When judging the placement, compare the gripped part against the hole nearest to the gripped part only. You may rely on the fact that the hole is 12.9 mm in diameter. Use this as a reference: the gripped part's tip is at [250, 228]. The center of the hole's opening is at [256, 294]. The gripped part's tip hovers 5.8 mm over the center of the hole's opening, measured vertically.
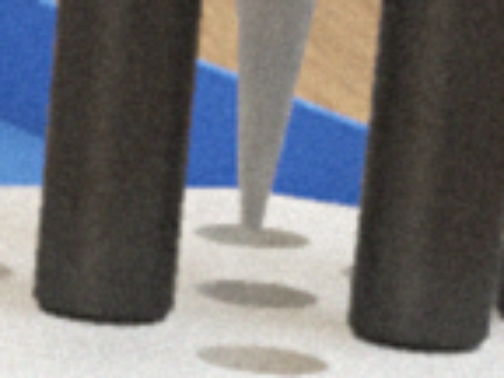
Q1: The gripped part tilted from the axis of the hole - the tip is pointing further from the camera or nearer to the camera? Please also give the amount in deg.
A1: 1° nearer

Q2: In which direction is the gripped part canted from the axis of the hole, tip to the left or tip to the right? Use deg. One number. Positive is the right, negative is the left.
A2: -1

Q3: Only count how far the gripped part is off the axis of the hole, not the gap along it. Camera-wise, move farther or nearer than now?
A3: Nearer

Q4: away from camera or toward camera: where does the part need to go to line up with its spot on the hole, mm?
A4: toward camera, 5 mm
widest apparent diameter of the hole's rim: 126 px
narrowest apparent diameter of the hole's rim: 25 px
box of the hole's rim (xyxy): [194, 280, 319, 308]
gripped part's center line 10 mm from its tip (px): [261, 130]
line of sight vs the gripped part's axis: 80°
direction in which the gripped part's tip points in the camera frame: [-0.10, 0.95, 0.30]
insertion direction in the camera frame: [-0.08, 0.95, 0.32]
